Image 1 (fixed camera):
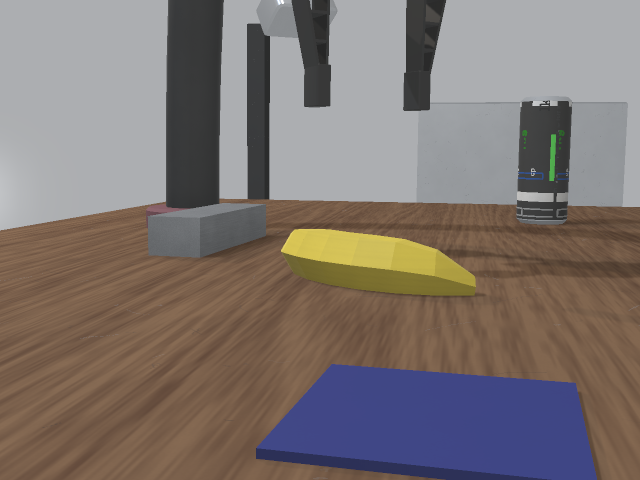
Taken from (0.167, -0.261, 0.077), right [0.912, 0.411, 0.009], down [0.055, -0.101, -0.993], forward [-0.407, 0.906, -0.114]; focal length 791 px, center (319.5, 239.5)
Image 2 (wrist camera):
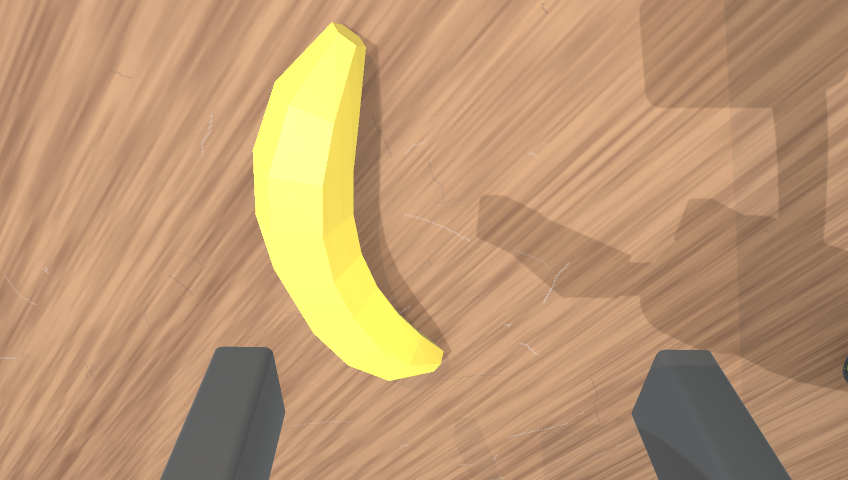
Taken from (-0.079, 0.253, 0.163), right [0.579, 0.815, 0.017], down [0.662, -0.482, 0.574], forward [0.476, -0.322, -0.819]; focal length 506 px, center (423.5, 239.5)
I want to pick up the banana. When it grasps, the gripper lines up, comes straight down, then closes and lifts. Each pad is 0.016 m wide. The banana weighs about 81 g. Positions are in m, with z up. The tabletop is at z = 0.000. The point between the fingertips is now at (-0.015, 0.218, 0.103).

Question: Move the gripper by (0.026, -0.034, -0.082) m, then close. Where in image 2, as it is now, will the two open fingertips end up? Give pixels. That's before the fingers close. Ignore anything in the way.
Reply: (312, 272) and (494, 274)

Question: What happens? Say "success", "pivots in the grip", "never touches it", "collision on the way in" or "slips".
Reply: collision on the way in

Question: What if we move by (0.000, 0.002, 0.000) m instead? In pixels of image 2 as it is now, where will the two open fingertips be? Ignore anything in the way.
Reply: (289, 376) and (654, 378)

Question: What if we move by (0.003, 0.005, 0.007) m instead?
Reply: (302, 415) and (690, 417)
